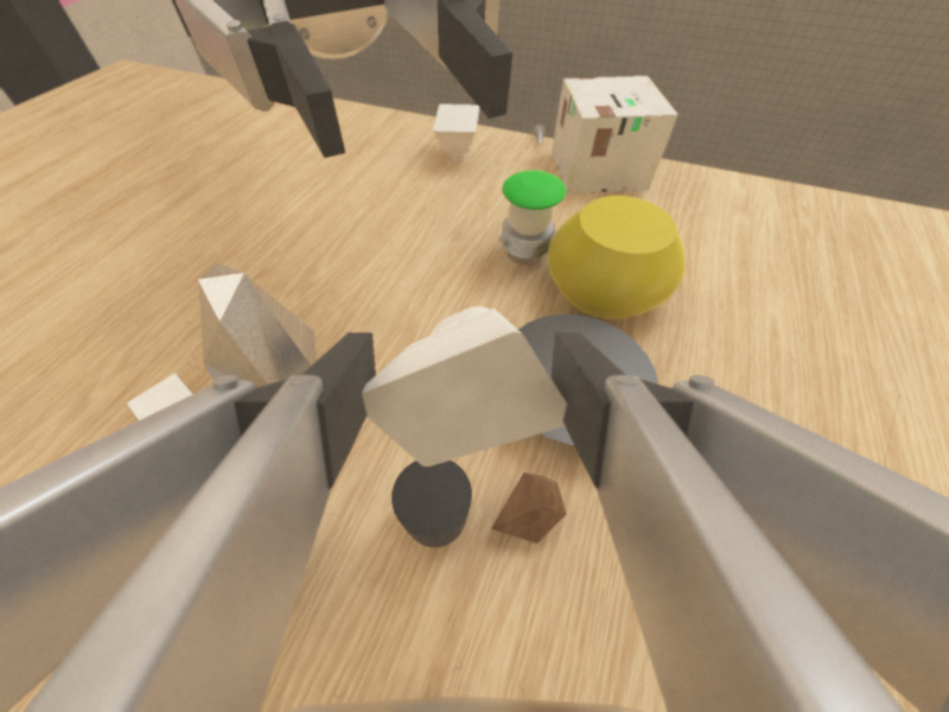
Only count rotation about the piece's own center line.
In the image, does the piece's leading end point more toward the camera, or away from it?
Away
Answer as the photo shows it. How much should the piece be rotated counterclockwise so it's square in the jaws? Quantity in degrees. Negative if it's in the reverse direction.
-31
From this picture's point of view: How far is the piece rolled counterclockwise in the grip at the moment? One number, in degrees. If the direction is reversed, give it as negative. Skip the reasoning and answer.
31
